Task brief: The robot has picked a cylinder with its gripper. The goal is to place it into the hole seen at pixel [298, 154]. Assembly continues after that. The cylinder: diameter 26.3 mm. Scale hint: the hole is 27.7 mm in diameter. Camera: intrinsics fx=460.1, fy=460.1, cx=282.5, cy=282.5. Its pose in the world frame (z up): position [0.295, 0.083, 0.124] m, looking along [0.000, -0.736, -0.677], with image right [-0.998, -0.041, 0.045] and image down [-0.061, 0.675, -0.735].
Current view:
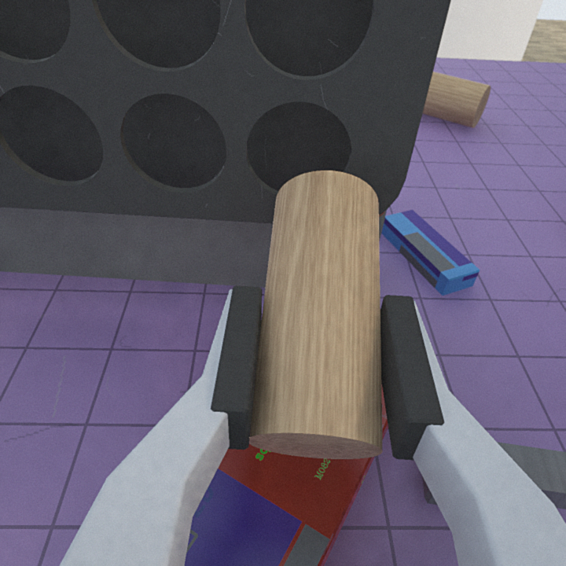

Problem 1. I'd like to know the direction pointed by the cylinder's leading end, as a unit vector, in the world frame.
[-0.03, -0.95, 0.32]
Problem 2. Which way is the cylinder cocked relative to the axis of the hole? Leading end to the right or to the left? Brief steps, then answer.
Leading end at [326, 206]
50 mm back along its center line: [316, 398]
If it were straight, that would be at [334, 361]
The difference has a component of 16.9 px to the left
At about 5.24 px/mm, that's 16.9 / 5.24 = 3.2 mm
Its tail end leans asin(3.2 / 50) = 4° that way, so its leading end points to the right
So: right
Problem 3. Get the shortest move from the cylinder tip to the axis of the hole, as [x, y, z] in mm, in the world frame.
[8.0, 0.0, 8.3]
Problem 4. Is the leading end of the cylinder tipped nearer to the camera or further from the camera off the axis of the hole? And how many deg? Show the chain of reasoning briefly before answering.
If it were straight, the cylinder would be seen about 33° from end-on
It's seen about 51° from end-on
Its tail end leans 51 - 33 = 18° further from the camera, so its leading end points nearer to the camera
So: 18 deg nearer
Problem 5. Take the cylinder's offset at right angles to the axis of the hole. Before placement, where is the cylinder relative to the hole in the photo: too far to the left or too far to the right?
It's too far to the right.
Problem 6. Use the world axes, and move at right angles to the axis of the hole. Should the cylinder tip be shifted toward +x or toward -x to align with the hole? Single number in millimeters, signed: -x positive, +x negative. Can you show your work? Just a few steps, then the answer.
Move to the right ≈ -7.1 mm, along [-1.00, 0.00, 0.10]
Move further from the camera ≈ -9.1 mm, along [-0.10, 0.00, -1.00]
x: -7.1 × -1.0 + -9.1 × -0.1 = 8.0 mm
So: -8.0
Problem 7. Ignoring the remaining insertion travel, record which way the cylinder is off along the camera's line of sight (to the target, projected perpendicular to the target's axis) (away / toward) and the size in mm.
Away, 9.1 mm
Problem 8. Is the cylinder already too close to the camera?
No
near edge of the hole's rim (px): [296, 101]
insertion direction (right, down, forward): [0.04, -0.68, 0.74]
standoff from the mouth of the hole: 10.9 mm
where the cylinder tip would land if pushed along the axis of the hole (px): [325, 184]
